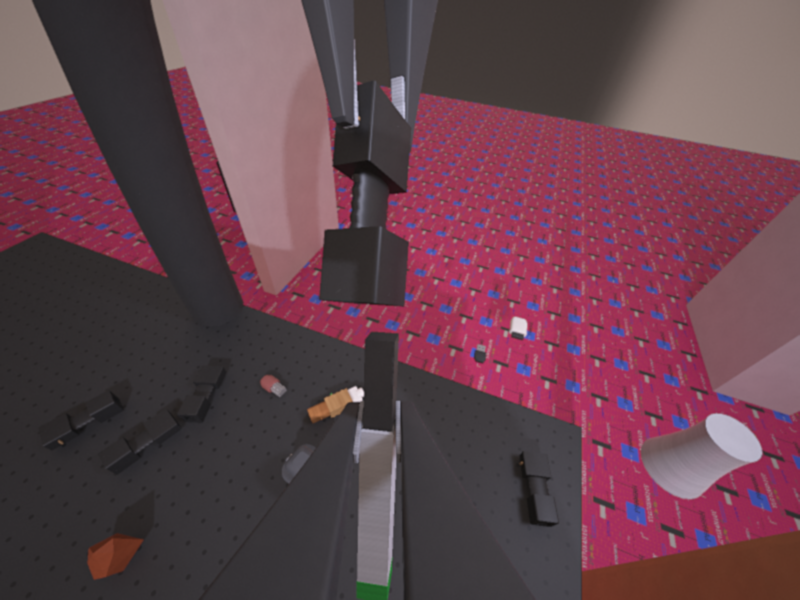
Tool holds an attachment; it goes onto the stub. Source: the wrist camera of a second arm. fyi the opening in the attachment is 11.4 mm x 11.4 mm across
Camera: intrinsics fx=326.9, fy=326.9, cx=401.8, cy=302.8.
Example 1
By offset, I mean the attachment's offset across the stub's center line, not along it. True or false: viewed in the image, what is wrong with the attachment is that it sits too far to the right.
False
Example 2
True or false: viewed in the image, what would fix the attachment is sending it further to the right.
True
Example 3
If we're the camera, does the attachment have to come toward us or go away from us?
away from us
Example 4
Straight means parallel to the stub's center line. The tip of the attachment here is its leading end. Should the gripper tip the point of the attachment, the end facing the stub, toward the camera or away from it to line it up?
Away from it
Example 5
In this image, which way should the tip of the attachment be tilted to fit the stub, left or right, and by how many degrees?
Right, 3 degrees
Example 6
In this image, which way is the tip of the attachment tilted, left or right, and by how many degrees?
Left, 3 degrees
